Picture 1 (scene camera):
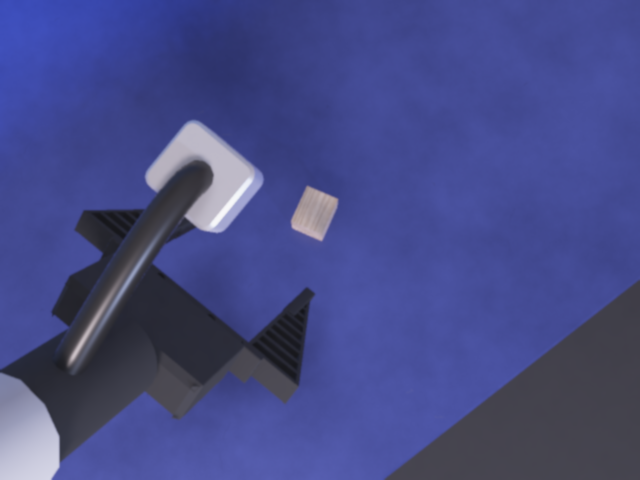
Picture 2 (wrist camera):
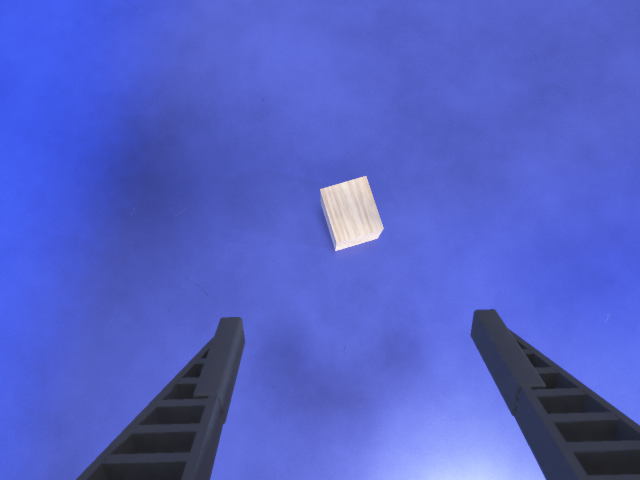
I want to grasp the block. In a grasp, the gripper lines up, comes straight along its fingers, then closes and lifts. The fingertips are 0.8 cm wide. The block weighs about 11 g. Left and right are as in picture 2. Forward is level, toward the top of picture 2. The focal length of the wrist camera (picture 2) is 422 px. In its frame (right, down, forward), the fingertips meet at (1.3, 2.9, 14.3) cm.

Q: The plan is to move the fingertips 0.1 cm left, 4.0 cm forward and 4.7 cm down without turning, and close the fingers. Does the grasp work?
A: No

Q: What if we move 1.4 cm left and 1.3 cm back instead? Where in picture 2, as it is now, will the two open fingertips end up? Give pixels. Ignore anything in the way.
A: (199, 369) and (430, 363)

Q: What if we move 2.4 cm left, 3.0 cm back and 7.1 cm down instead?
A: (222, 387) and (378, 382)
